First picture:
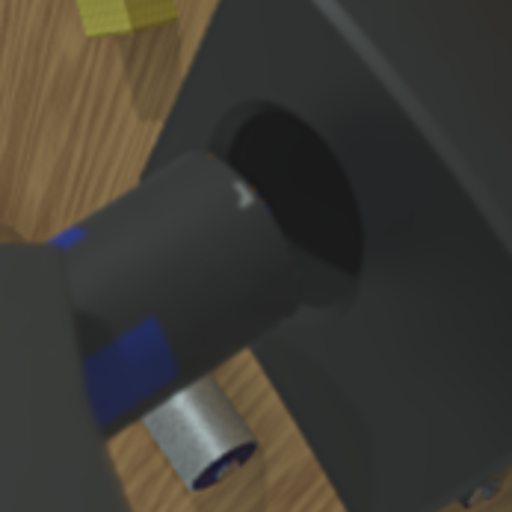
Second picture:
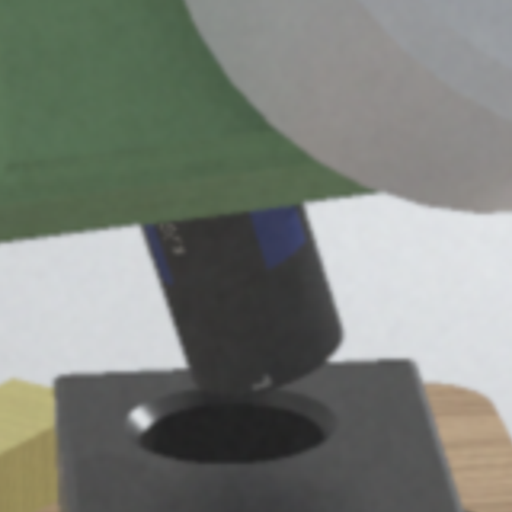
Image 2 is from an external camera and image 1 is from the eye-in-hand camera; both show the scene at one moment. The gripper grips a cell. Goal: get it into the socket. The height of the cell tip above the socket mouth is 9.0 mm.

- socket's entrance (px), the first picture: [280, 215]
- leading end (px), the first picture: [240, 234]
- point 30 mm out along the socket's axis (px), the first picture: [36, 313]
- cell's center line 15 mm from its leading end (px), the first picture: [114, 316]
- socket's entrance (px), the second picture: [231, 424]
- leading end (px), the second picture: [268, 355]
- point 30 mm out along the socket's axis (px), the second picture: [224, 176]
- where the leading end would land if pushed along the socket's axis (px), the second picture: [269, 429]
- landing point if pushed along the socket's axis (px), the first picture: [307, 207]
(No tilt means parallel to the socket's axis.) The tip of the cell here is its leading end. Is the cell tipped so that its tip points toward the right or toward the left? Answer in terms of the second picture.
Its tip points toward the right.
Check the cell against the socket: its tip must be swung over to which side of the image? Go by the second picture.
Left
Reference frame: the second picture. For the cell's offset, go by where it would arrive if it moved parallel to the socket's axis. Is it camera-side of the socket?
Yes.
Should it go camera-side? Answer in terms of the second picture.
No.
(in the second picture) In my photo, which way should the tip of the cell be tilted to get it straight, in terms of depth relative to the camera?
Toward the camera
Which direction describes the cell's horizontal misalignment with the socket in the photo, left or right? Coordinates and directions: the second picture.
Right
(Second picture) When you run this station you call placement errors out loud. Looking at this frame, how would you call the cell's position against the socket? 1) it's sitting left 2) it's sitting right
2
